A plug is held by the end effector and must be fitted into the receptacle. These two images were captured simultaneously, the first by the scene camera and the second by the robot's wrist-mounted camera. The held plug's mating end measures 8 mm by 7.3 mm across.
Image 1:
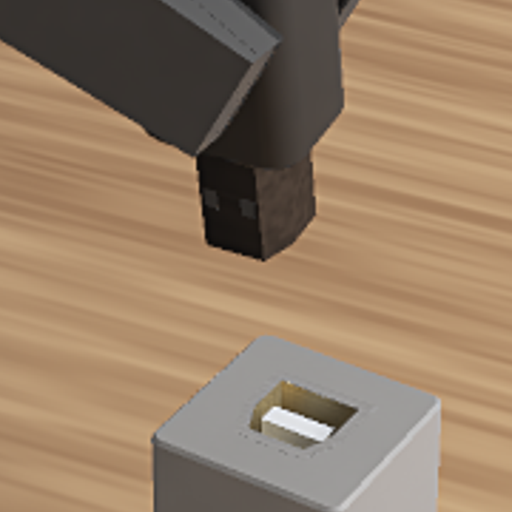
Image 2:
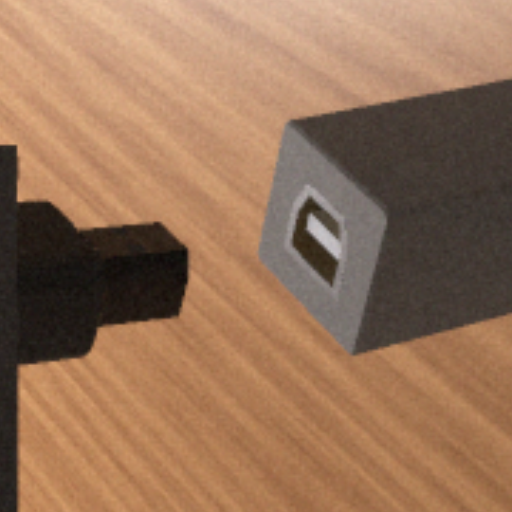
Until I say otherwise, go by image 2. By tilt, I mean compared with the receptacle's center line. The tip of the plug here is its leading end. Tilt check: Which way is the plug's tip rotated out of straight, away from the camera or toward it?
The tip is rotated 5° away from the camera.
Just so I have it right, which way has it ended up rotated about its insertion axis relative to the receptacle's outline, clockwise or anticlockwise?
Anticlockwise
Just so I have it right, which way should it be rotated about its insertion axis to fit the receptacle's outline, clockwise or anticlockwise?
Clockwise
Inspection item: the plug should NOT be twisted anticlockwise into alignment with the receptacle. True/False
True
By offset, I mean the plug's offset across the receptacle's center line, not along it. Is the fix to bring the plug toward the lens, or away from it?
Away from the lens, 3.9 mm.
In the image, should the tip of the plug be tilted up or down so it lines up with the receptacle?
up
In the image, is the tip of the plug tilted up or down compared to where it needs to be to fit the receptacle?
down
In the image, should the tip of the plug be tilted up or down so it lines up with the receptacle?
up
